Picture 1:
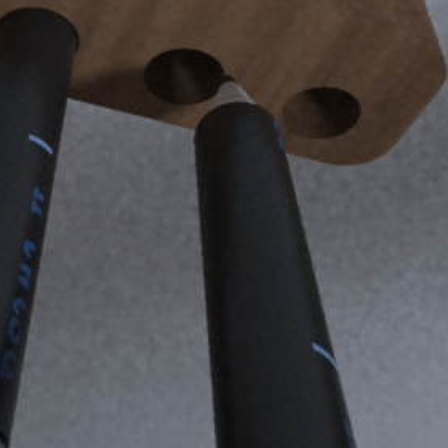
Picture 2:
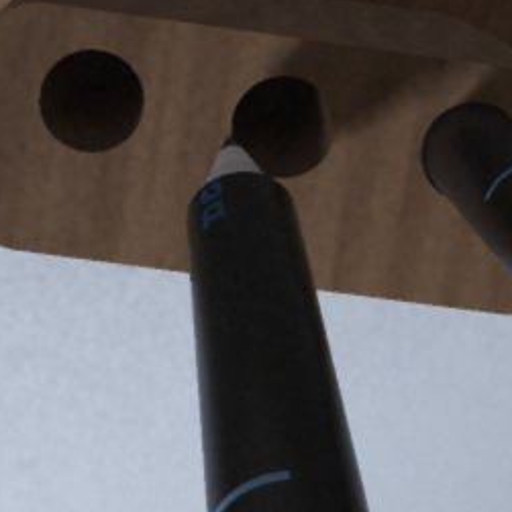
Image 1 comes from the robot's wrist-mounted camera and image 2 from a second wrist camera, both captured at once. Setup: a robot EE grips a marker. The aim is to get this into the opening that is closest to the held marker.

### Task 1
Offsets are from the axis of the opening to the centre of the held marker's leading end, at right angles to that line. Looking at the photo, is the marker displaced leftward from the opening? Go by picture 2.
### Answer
Yes
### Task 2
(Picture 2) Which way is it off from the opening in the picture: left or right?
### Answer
Left
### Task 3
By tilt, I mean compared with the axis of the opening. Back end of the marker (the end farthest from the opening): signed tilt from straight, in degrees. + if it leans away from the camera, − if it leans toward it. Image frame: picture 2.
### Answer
15.0°
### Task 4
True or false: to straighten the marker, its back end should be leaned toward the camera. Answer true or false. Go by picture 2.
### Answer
true
